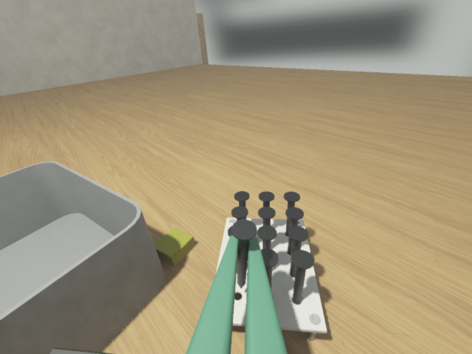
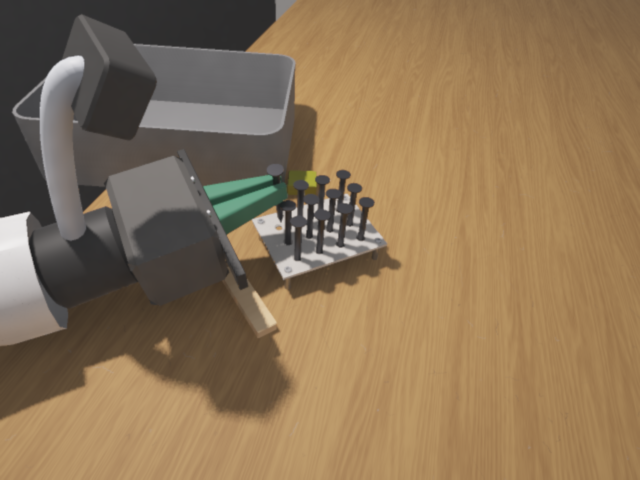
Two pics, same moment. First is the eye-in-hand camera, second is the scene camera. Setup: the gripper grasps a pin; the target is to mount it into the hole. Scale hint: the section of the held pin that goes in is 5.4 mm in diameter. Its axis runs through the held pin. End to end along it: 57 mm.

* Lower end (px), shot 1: [241, 288]
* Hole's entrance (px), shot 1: [237, 294]
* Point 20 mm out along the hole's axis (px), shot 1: [235, 275]
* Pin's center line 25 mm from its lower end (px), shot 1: [242, 266]
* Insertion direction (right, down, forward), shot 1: [0.07, 0.85, 0.53]
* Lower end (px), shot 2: [281, 222]
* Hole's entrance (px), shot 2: [279, 227]
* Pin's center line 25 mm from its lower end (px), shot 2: [278, 201]
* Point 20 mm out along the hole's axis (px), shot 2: [278, 208]
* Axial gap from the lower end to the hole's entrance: 6.5 mm
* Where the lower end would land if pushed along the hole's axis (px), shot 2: [281, 228]
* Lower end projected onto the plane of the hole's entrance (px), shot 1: [241, 294]
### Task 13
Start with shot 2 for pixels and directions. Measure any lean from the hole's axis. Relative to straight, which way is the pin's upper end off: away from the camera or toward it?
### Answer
Its upper end is off toward the camera.
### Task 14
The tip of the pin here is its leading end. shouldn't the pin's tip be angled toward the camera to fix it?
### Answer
yes
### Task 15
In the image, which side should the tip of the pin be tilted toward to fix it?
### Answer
Left
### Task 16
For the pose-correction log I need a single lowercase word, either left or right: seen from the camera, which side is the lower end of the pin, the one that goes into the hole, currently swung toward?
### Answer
right
